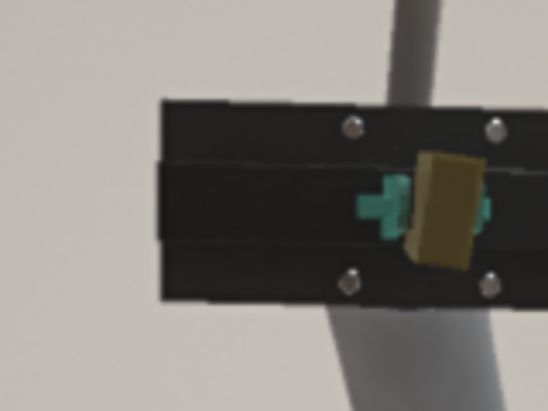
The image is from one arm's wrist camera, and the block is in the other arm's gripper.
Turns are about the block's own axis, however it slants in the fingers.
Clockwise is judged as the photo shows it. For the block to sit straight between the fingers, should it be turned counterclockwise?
Yes

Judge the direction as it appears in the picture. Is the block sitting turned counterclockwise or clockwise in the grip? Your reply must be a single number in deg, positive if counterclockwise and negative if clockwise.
-7

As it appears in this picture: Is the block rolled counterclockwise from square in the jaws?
No

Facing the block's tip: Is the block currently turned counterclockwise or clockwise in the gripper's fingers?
Clockwise
